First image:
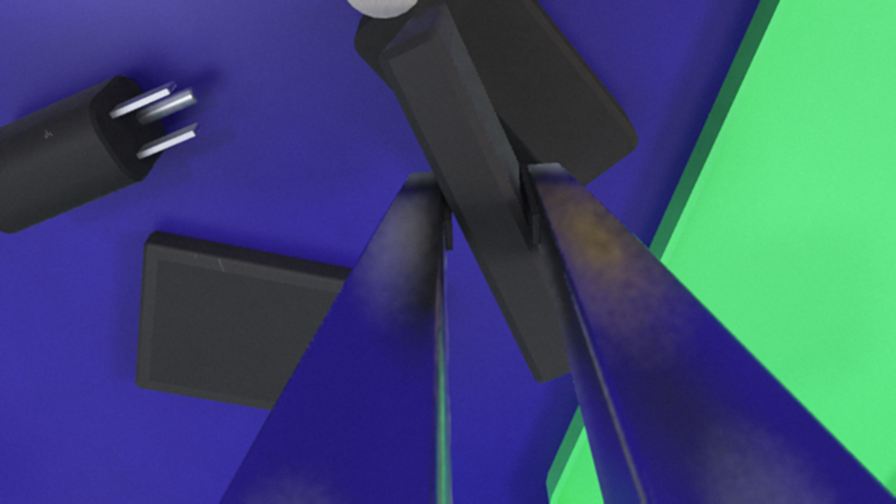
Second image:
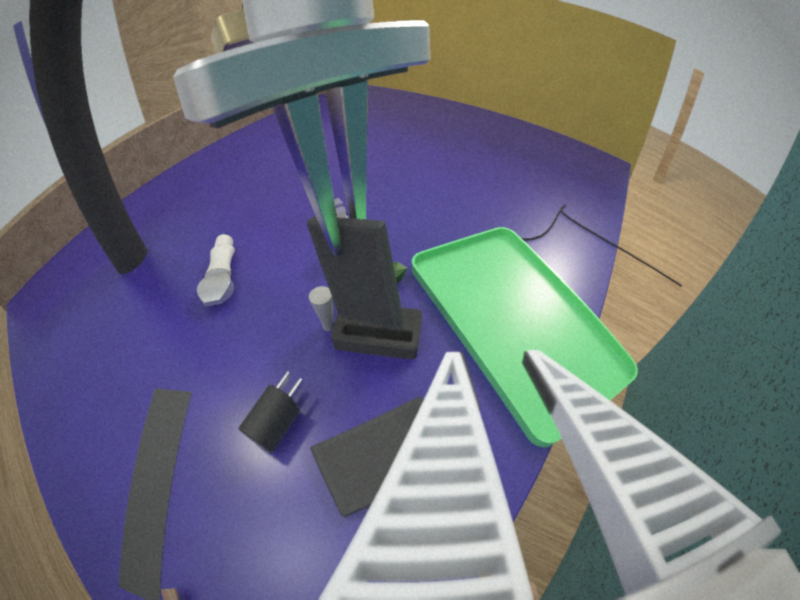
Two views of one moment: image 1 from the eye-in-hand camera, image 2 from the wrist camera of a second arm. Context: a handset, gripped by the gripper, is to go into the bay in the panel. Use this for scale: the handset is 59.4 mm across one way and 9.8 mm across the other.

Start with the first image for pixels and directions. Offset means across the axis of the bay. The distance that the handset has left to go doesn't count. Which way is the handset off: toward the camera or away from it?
Toward the camera, 7 mm.

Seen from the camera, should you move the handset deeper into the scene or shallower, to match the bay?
Deeper

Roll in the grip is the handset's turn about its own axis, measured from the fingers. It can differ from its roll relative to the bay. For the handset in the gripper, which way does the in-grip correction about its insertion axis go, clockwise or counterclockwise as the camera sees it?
clockwise

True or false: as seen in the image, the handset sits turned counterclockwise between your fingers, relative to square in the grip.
True

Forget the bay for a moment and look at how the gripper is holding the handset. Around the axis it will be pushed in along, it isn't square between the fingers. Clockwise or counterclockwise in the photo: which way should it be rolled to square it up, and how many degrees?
clockwise, 21.4 degrees

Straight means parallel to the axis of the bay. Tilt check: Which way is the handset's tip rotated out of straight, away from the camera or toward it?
The tip is rotated 11.4° away from the camera.

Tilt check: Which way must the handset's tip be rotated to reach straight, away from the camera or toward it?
The tip must be rotated 11.4° toward the camera.

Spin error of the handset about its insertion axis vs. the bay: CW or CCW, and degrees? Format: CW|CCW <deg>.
CW 15.3

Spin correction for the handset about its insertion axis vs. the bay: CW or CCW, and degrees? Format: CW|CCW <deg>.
CCW 15.3

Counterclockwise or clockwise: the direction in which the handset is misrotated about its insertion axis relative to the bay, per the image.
clockwise
